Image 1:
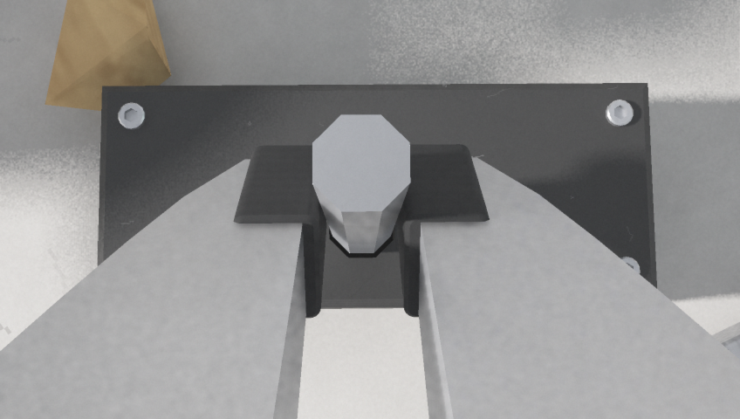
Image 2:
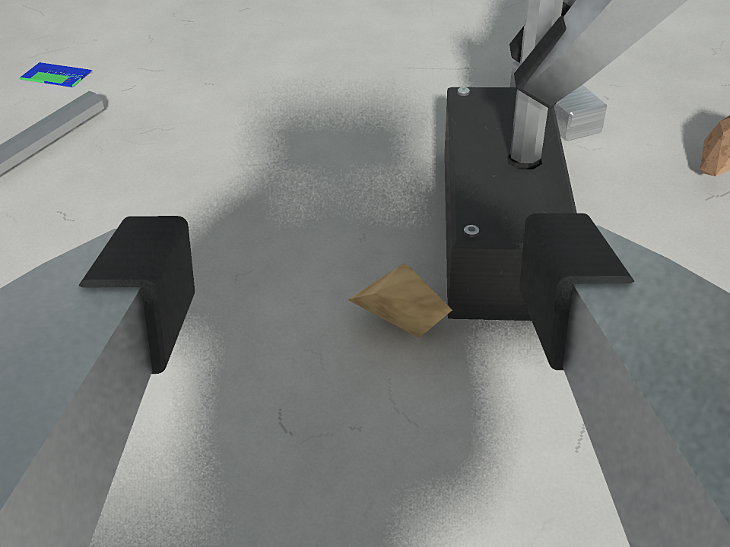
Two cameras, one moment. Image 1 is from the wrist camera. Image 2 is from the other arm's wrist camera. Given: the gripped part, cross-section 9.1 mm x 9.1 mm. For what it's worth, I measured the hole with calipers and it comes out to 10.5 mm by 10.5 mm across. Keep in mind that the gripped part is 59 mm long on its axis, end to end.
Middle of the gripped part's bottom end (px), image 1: [361, 224]
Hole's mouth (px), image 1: [362, 224]
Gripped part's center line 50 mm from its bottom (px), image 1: [361, 177]
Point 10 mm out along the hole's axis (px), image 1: [362, 218]
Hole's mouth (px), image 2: [524, 159]
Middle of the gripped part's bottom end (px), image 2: [525, 154]
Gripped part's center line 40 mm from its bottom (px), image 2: [540, 34]
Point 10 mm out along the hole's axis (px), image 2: [527, 132]
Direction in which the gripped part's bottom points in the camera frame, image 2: [0.02, 0.75, 0.66]
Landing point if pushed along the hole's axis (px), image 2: [524, 160]
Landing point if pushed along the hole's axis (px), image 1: [361, 225]
